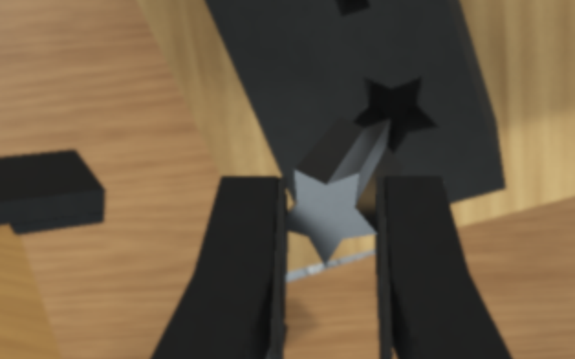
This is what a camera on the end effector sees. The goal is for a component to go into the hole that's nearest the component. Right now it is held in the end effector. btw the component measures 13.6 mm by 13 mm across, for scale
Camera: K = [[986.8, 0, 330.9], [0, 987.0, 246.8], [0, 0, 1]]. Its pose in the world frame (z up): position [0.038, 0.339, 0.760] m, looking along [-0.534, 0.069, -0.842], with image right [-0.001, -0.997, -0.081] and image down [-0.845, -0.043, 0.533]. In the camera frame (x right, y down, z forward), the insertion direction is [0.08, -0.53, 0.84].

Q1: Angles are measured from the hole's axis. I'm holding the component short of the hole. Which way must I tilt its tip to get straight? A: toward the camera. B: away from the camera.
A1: A
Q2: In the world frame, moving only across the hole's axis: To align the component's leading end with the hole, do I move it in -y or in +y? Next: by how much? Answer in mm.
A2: -y, 4.3 mm
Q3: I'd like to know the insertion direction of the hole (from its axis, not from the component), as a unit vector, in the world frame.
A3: [0.00, 0.00, -1.00]
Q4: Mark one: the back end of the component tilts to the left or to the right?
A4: left
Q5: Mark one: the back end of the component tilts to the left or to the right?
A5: left
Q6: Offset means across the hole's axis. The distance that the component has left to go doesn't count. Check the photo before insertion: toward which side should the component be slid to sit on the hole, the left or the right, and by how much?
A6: The right, 4.5 mm
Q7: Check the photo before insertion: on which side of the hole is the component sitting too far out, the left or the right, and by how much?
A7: The left, 4.5 mm
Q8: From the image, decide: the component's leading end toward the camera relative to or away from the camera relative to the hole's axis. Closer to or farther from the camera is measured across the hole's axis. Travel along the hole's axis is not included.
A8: Toward
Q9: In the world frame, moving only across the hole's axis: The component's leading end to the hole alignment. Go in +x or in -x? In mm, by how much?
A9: -x, 3.7 mm
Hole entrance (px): [392, 113]
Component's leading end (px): [363, 151]
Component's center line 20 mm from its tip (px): [347, 179]
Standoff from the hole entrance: 23.7 mm
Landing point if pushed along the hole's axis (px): [370, 94]
